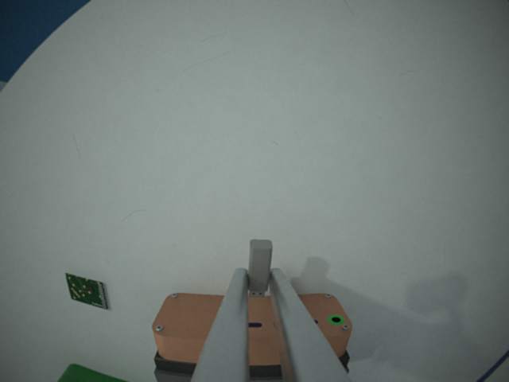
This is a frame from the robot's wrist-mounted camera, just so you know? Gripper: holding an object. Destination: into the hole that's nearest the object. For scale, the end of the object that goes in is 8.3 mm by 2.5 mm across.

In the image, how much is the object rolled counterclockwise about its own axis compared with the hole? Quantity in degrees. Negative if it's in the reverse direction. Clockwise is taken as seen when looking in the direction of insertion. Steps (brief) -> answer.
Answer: Across its tip, its midline runs from [249, 296] to [264, 296]
Matched to the hole, that would run from [249, 296] to [264, 296]
So it's rolled about 0°
=> 0
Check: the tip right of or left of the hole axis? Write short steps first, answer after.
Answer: Tip at [256, 296], hole at [253, 325]
Gap along the axis ≈ 20.5 mm
Pushed straight in, it lands at [255, 324]
Its miss has a component of 2.2 px right
Scale that way ≈ 1.75 px/mm
Offset = 2.2 / 1.75 = 1.3 mm
=> right
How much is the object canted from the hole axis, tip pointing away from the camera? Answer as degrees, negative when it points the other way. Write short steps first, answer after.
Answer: If it were straight, the object would be seen about 56° from end-on
It's seen about 46° from end-on
Its tail end leans 56 - 46 = 10° toward the camera, so its tip points away from the camera
=> 10
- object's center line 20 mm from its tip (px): [259, 267]
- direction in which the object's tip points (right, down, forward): [-0.05, 0.94, 0.33]
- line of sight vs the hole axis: 50°
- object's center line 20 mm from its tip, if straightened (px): [257, 263]
